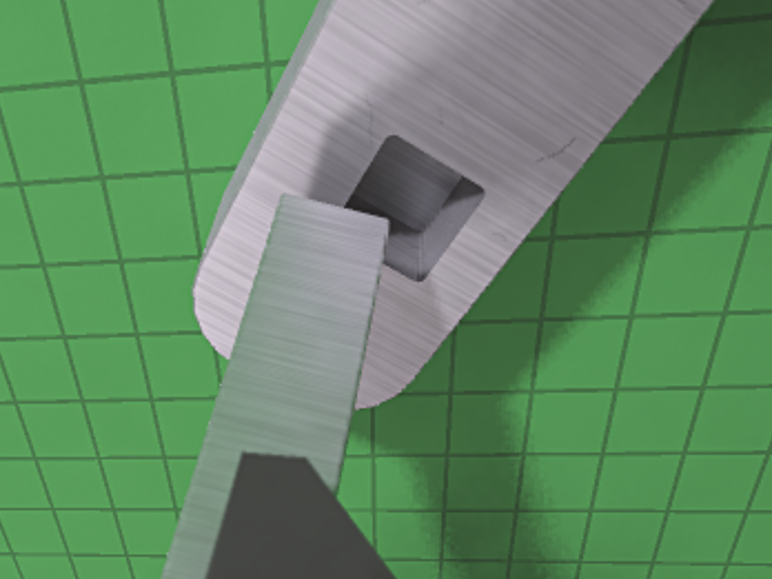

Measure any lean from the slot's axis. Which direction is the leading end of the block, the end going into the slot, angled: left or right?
right

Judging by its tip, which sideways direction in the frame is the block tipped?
Right

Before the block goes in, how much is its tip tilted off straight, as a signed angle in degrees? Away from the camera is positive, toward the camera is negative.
-7°

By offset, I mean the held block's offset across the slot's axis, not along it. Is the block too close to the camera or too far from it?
Too far

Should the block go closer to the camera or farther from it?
Closer

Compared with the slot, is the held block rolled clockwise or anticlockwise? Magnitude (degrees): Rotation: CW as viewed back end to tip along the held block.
Anticlockwise, 17°

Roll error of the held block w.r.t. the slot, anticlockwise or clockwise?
Anticlockwise

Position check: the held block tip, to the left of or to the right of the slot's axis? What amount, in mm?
Left, 10.2 mm

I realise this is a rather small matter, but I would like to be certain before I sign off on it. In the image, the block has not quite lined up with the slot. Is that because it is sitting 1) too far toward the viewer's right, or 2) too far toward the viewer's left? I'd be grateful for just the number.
2

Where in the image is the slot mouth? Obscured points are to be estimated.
(406,212)

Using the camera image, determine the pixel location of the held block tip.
(324,251)

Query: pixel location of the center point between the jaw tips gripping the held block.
(243,561)

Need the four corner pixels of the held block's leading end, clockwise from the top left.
(286,195), (385,220), (359,303), (268,280)

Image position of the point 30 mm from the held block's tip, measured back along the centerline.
(285,406)

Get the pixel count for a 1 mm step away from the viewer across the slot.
7.4

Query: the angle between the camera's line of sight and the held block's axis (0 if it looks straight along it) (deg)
35°

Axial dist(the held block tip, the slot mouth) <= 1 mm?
No

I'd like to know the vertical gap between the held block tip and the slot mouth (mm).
8.0 mm

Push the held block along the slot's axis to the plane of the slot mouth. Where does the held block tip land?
(329,223)
